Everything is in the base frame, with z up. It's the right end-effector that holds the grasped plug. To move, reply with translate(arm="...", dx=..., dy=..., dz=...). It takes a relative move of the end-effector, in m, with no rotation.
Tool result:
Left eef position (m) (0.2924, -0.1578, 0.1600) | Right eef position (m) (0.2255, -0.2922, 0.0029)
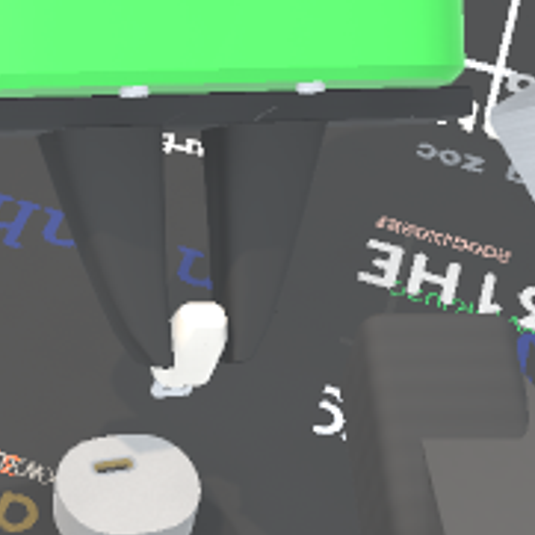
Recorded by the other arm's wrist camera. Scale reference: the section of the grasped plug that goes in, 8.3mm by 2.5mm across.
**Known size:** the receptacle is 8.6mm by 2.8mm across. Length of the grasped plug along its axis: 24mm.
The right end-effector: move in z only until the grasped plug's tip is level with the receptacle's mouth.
translate(arm="right", dx=0.0000, dy=0.0000, dz=-0.0252)
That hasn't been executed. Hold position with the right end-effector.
translate(arm="right", dx=0.0000, dy=0.0000, dz=0.0000)
